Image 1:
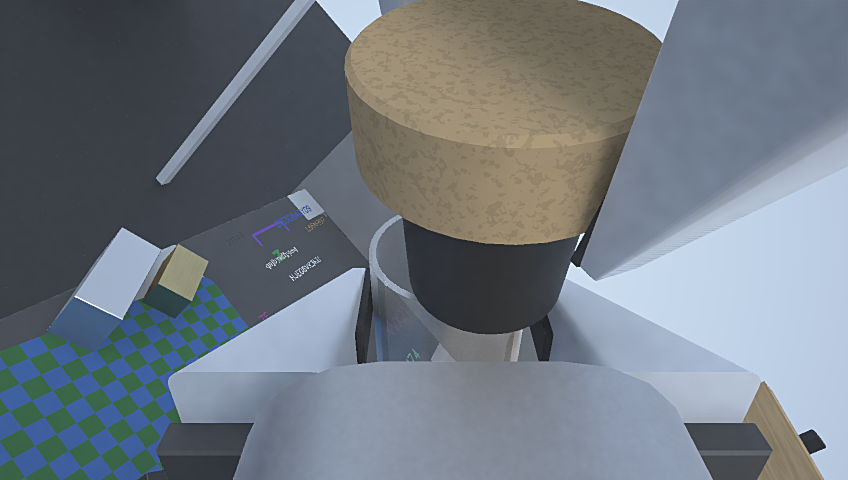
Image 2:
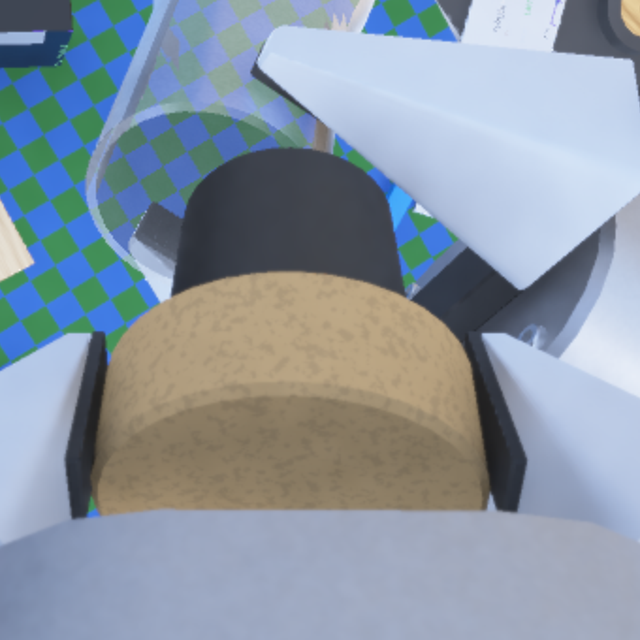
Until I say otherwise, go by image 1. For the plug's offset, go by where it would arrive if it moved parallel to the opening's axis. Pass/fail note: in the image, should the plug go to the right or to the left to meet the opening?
To the left
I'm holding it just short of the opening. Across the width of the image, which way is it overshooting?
To the right.
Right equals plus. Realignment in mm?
-7.4 mm
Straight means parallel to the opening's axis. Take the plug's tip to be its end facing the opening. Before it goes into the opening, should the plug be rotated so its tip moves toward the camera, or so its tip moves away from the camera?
It should be rotated so its tip moves toward the camera.
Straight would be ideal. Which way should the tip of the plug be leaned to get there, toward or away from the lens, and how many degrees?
Toward the lens, 7°
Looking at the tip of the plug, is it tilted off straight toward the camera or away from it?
Away
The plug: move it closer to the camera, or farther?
Farther
